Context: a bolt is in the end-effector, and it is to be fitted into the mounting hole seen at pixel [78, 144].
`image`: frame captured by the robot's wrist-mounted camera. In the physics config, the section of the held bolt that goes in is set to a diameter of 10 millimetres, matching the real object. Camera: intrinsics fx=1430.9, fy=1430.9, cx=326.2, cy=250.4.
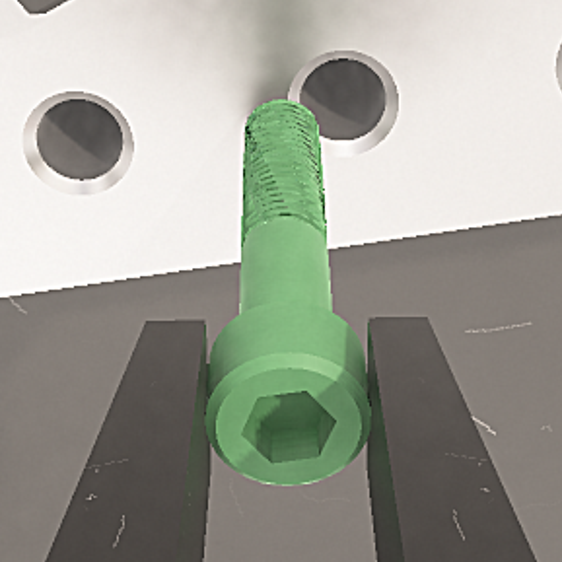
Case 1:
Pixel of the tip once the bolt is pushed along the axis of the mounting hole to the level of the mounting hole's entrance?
(281, 125)
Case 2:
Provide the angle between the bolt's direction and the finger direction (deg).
9°
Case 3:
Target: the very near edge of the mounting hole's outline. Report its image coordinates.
(84, 103)
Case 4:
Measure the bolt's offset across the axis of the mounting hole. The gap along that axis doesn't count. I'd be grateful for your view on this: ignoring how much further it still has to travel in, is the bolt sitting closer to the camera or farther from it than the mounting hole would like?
closer
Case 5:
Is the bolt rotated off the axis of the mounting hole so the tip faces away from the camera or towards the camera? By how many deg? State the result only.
towards, 6°
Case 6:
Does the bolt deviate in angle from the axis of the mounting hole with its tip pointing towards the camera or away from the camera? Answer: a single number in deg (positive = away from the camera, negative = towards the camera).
-6
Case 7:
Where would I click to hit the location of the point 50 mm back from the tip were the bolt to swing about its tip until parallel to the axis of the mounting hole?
(283, 303)
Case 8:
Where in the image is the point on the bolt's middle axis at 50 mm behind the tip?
(286, 349)
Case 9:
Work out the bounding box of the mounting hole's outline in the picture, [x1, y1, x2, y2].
[34, 102, 121, 184]
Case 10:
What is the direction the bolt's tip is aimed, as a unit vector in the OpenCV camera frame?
[-0.04, -0.51, 0.86]
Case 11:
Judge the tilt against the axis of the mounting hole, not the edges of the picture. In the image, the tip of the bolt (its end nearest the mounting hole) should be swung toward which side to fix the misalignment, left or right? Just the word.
right
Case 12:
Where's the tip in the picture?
(281, 132)
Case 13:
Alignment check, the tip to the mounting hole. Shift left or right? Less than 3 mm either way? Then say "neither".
left
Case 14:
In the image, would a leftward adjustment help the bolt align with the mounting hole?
Yes
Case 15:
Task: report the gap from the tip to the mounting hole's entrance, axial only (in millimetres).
2.7 mm
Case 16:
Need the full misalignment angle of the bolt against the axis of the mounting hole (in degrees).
6°
